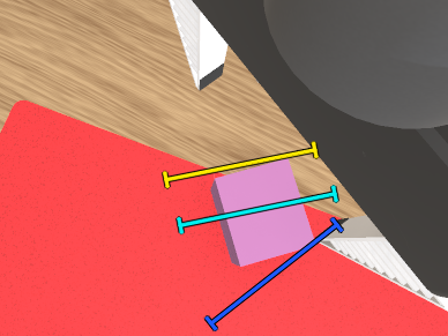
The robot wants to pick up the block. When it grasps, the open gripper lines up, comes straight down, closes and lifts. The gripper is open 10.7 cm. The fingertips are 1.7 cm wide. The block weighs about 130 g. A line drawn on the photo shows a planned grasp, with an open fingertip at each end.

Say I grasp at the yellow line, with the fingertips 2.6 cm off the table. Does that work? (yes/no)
no
